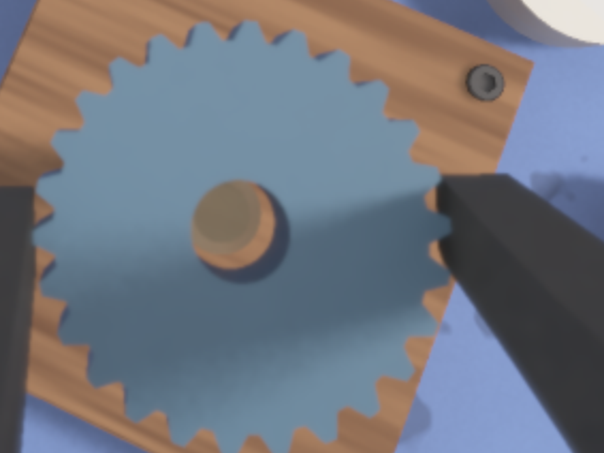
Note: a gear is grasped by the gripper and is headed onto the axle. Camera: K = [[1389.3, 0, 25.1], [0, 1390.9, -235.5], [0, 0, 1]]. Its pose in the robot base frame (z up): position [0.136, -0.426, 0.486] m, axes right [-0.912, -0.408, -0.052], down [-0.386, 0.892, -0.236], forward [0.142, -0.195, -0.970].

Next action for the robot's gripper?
It's lined up and straight, so guide it straight on.
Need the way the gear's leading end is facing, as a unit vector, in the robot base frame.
[0.00, 0.00, -1.00]
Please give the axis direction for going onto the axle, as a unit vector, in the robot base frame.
[0.00, 0.00, -1.00]
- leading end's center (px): (228, 220)
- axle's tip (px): (221, 212)
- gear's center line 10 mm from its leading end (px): (238, 230)
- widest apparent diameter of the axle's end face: 61 px
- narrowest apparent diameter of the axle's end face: 57 px
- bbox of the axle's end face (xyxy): [192, 182, 250, 243]
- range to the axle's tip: 14.4 cm
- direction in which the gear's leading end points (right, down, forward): [0.05, 0.24, 0.97]
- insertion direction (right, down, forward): [0.05, 0.24, 0.97]
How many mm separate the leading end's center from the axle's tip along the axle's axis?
Hard to tell when looking along the axis: probably 0 to 11 mm. A side view would help.
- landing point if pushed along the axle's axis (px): (222, 214)
